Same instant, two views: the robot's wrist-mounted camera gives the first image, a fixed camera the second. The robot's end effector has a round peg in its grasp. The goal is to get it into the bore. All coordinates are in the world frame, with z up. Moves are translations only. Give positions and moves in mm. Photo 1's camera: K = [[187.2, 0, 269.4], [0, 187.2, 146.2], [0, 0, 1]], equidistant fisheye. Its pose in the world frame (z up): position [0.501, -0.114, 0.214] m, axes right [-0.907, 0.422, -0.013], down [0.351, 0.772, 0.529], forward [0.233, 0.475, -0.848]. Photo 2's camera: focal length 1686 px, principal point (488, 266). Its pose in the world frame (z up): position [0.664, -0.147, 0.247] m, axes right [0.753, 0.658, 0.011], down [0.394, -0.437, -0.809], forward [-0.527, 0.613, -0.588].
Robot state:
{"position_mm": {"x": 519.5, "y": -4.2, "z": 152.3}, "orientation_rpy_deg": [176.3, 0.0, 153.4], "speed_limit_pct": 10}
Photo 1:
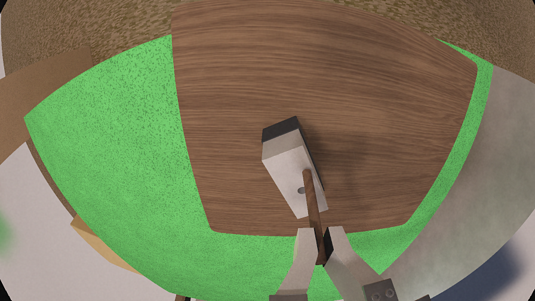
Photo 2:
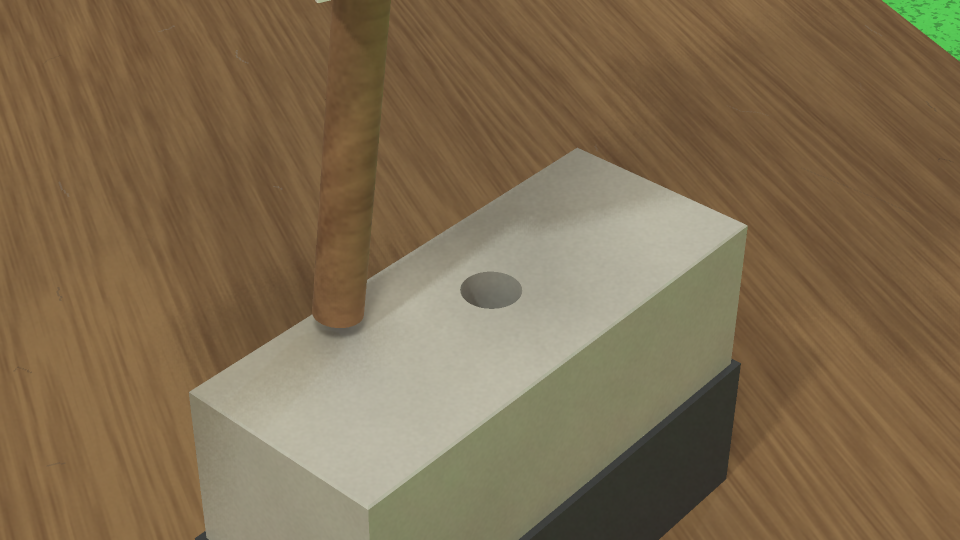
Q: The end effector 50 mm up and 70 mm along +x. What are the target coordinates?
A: {"x": 589.5, "y": -4.2, "z": 202.3}
